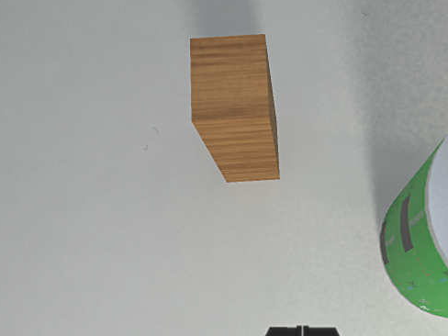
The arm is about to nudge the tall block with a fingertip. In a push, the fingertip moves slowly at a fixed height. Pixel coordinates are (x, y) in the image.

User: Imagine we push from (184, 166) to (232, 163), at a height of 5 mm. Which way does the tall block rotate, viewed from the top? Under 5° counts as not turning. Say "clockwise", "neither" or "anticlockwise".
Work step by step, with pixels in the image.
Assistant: In the image, it goes mostly right.
The center of mass is at (242, 121). Projected to the push's height, it's at (251, 148).
The push's line passes below the center of mass.
Pushing right, below the center of mass, turns it counterclockwise.
Answer: anticlockwise
